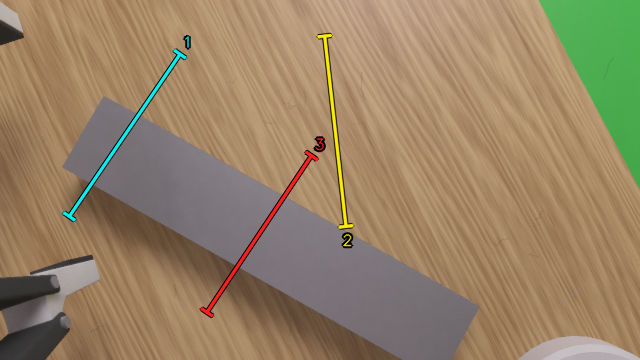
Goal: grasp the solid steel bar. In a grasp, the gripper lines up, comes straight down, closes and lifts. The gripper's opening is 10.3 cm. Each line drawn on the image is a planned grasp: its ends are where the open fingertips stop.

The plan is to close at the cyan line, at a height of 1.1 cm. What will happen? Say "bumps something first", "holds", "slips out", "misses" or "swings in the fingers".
swings in the fingers
